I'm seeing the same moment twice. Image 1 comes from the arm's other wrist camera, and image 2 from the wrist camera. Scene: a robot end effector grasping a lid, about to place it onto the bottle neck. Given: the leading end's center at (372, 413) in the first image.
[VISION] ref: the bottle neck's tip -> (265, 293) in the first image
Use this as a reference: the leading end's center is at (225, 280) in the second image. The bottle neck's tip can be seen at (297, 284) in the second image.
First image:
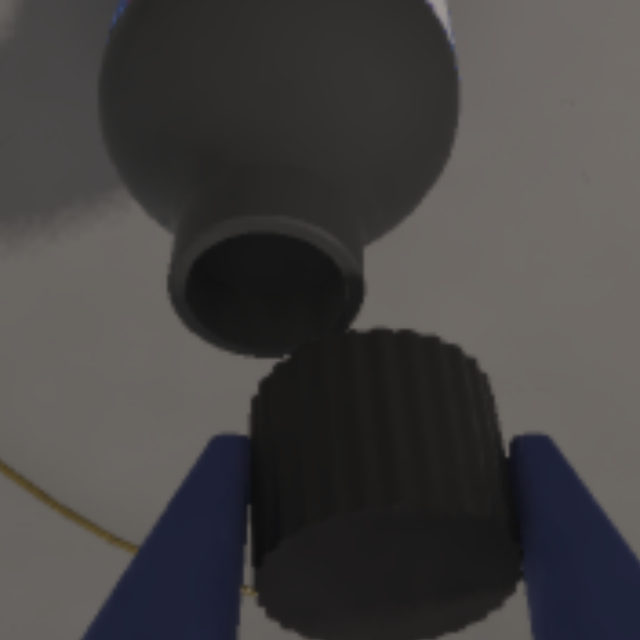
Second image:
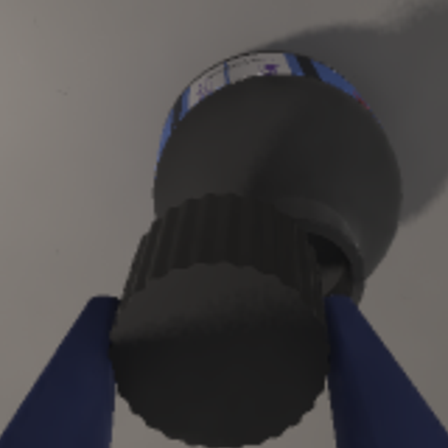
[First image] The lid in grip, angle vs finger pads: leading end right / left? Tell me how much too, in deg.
Left, 4°

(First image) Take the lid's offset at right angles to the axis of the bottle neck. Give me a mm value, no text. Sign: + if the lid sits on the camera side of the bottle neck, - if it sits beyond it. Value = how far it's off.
-7.8

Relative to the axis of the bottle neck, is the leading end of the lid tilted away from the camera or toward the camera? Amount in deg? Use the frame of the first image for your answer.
0°
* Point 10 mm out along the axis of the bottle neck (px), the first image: (262, 347)
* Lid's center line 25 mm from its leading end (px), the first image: (389, 573)
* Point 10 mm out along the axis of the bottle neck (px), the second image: (302, 309)
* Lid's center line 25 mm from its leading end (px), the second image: (219, 357)
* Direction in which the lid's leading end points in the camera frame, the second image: [0.07, -0.46, 0.89]
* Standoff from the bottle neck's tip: 14.6 mm
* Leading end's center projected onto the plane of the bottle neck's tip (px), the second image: (223, 245)
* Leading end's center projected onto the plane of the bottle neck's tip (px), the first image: (369, 334)
